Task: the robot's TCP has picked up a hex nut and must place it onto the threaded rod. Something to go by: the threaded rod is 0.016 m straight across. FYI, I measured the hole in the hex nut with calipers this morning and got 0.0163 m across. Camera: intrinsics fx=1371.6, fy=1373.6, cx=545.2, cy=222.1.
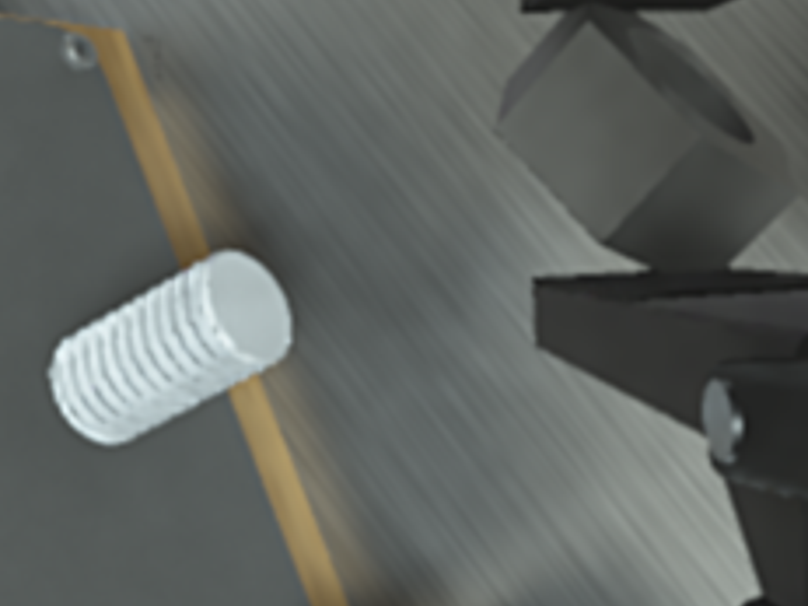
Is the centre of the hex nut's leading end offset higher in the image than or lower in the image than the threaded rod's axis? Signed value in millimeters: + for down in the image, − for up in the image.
6.4
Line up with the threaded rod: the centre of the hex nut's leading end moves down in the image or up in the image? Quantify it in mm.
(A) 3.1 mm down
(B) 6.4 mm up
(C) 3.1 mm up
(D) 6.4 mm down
B
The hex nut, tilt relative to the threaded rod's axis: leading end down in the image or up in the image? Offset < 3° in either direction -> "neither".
Down
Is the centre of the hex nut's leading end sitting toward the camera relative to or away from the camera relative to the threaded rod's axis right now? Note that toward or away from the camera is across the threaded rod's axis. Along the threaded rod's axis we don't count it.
Toward
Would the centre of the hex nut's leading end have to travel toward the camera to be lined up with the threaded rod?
No
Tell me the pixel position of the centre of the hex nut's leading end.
[599, 186]
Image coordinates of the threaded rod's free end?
[250, 305]
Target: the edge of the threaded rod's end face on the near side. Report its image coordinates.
[217, 322]
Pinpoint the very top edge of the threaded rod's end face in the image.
[222, 254]
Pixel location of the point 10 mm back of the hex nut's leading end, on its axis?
[666, 112]
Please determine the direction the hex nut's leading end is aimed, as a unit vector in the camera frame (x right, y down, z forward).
[-0.63, 0.70, 0.33]
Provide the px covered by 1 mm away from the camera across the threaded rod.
4.9
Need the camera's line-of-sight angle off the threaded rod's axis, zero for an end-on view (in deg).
54
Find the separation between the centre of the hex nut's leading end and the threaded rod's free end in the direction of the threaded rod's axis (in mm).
53.9
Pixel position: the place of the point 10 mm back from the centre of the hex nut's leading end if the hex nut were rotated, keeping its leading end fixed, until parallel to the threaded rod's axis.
[686, 141]
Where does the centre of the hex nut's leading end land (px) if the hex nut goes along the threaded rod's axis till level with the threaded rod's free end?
[210, 387]
